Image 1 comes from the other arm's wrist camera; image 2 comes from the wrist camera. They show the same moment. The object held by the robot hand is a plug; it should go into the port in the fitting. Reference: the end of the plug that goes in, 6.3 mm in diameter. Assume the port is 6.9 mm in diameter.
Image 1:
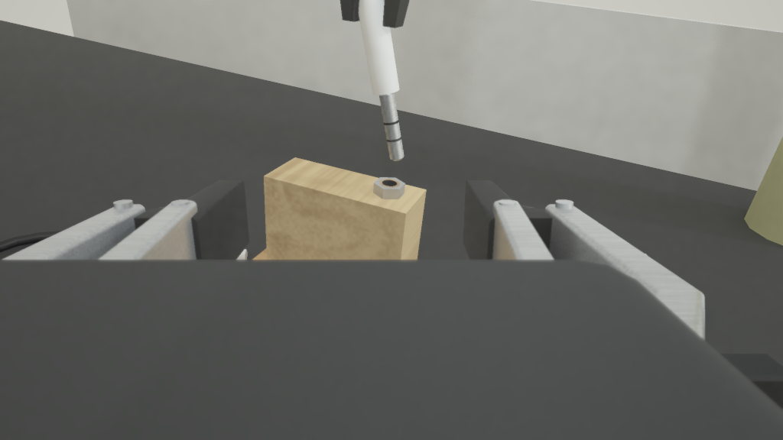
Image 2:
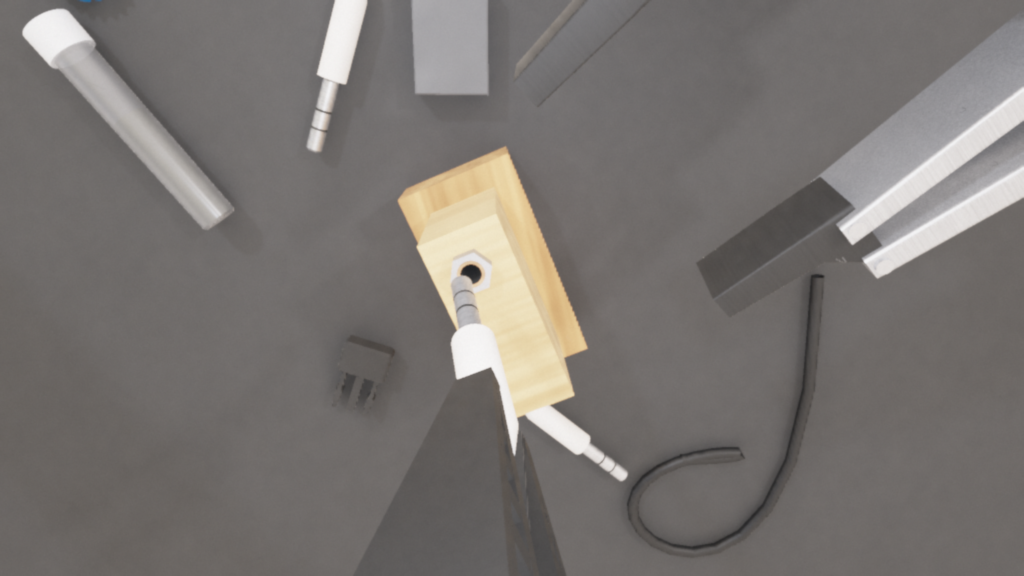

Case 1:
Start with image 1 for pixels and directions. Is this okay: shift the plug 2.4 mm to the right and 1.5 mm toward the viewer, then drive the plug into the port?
Not yet. That move goes the wrong way. Swing the plug's rear end 14° to the right, pivoting on its tip. Move the plug 2.4 mm to the left and 1.5 mm toward the viewer. Then push it straight in.
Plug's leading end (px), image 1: [397, 159]
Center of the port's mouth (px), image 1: [389, 183]
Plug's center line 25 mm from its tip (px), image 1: [388, 103]
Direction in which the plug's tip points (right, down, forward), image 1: [0.16, 0.88, 0.44]
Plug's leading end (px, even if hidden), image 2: [460, 283]
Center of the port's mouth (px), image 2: [471, 274]
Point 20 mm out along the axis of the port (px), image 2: [469, 295]
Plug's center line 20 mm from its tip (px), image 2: [468, 320]
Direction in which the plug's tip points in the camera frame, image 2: [-0.18, -0.51, 0.84]
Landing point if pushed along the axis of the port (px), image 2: [462, 272]
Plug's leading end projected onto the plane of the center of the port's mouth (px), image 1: [395, 182]
